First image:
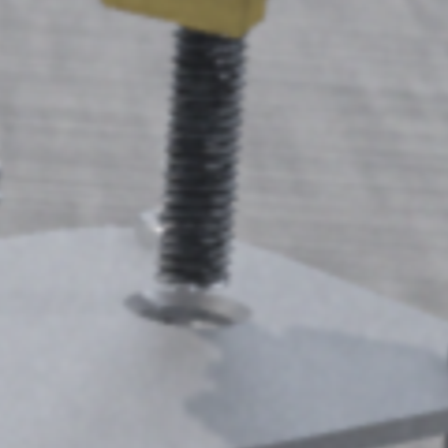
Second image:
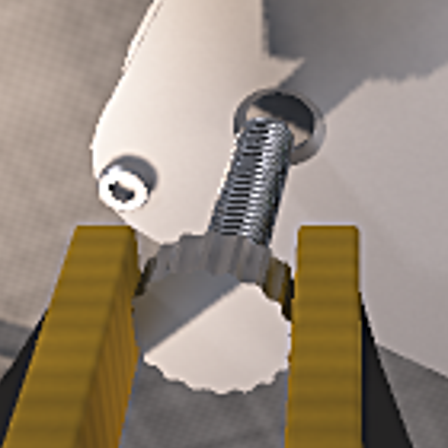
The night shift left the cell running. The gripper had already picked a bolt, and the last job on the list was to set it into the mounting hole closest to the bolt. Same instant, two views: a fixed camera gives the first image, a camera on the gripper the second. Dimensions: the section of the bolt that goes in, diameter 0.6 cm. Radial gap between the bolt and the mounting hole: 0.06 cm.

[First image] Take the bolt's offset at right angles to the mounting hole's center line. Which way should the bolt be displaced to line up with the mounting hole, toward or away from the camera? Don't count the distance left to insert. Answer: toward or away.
toward
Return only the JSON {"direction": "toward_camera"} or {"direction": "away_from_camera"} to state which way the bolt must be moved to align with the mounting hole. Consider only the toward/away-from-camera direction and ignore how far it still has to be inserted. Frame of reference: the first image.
{"direction": "toward_camera"}
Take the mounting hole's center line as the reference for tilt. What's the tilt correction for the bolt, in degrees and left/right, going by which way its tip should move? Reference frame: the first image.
2° left
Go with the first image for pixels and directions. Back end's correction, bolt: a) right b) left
a
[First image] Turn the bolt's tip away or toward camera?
away
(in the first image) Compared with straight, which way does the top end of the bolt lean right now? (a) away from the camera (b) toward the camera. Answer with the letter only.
a
